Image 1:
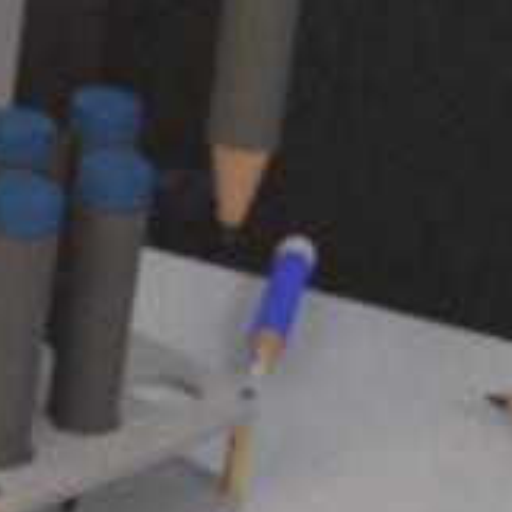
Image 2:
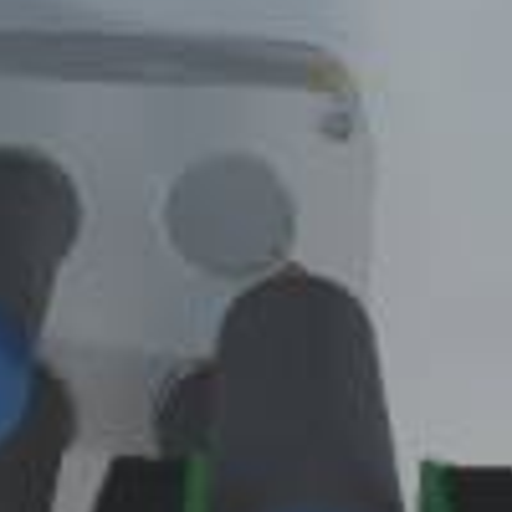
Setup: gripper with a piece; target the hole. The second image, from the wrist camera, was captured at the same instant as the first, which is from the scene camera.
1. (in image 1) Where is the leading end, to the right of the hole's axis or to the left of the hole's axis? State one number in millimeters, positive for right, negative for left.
9.7
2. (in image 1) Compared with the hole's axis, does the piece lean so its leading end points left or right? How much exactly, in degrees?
Right, 1 degree
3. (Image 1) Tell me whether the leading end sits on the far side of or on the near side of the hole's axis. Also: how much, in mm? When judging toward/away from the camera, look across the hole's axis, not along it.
Far side, 0.9 mm
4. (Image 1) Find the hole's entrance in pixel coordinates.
(163, 386)
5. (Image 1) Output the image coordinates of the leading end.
(227, 245)
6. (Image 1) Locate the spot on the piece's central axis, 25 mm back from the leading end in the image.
(241, 147)
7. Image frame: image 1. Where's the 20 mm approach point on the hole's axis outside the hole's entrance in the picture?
(175, 312)
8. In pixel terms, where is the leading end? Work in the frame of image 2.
(291, 266)
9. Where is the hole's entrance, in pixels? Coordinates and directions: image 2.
(226, 219)
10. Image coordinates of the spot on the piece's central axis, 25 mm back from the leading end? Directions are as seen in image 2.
(295, 341)
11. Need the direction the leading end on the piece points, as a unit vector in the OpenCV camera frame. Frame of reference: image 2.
[-0.01, -0.38, 0.93]
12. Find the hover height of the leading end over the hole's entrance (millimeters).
38.9 mm
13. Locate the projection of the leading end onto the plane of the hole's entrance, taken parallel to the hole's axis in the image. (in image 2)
(279, 177)
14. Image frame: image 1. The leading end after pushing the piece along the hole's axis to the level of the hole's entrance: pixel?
(203, 391)
